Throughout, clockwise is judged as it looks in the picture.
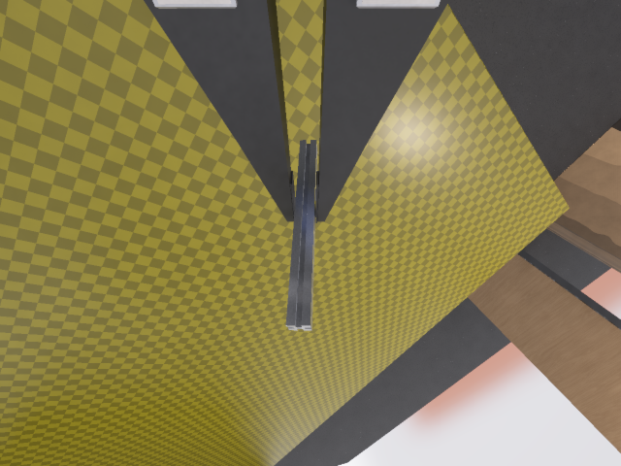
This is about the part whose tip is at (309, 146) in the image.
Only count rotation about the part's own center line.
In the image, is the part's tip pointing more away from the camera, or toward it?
Away

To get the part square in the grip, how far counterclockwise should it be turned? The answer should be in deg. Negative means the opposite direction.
-4
